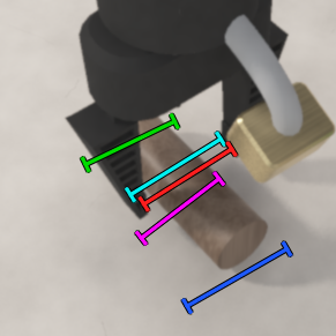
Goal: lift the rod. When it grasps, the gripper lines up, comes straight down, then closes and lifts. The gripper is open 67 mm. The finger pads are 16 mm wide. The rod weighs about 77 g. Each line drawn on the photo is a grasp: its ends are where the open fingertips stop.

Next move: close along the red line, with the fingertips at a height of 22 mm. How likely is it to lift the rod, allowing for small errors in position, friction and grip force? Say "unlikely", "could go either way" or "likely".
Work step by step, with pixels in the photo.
Open fingertips: (143, 204) and (231, 149)
Way in: clear.
The fingers overlap it by 15 mm from their tips.
Width at the pads: 36 mm
Once gripped, the pads press on it about 10° from head-on.
Weight: about 77 g
Center of mass: (181, 182), 1 mm horizontally from the middle of where it's gripped
The pads can hold that.
Answer: likely
